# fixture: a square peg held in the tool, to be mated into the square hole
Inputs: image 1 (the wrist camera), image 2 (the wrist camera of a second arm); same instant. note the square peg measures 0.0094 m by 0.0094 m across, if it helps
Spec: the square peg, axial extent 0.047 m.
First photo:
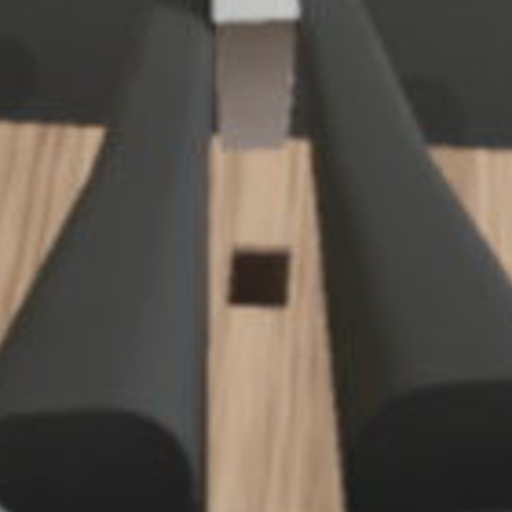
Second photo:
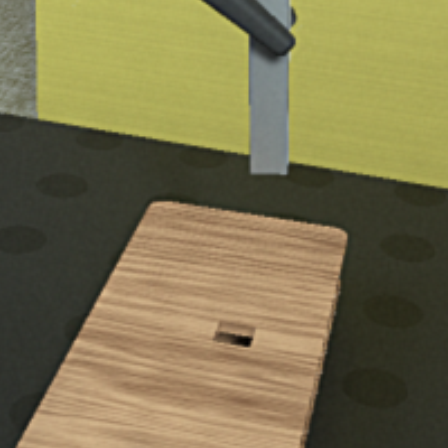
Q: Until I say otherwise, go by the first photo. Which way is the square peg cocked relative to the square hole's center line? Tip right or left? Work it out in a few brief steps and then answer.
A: Tip at (251, 117)
30 mm back along its center line: (253, 37)
If it were straight, that would be at (243, 16)
The difference has a component of 8.0 px right
At about 8.09 px/mm, that's 8.0 / 8.09 = 1.0 mm
Its rear end leans asin(1.0 / 30) = 2° that way, so its tip points left
Answer: Left
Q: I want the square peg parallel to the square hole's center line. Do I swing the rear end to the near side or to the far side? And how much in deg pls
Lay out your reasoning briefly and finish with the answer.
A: If it were straight, the square peg would be seen about 24° from end-on
It's seen about 19° from end-on
Its rear end leans 24 - 19 = 5° to the near side, so its tip points to the far side
Answer: Far side, 5°
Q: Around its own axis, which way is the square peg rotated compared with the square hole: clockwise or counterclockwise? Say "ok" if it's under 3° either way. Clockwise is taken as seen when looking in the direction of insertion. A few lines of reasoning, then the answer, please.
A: Across its tip, its midline runs from (218, 119) to (284, 116)
Matched to the square hole, that would run from (218, 115) to (284, 120)
So it's rolled about 7° counterclockwise
Answer: Counterclockwise
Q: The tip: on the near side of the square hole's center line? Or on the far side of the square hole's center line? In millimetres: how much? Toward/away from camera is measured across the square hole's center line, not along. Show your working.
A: The first photo: tip at (251, 117), square hole at (259, 275)
The second photo: tip at (269, 165), square hole at (234, 334)
Let g be the gap along the axis, d the offset away from the first photo's camera, and s the offset to the right in the first photo
s ≈ 0.9 mm
In the first photo it looks 20.9 mm out along the axis: 0.31 g + 0.95 d - 0.01 s = 20.9
In the second photo it looks 43.1 mm out along the axis: 0.83 g + 0.02 d - 0.56 s = 43.1
Solving: g = 52.4 mm, d = 4.9 mm
Answer: Far side, 4.9 mm
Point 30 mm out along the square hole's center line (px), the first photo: (253, 210)
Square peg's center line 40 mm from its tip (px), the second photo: (269, 11)
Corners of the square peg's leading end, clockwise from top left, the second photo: (251, 156), (288, 156), (287, 174), (249, 173)
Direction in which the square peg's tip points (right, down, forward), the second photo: [0.04, 0.82, 0.57]
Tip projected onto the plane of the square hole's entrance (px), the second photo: (251, 337)
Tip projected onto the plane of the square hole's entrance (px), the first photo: (262, 247)
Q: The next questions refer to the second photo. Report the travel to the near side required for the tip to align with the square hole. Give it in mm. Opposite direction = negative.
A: -0.7
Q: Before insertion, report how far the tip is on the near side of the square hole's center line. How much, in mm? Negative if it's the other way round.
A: +0.7
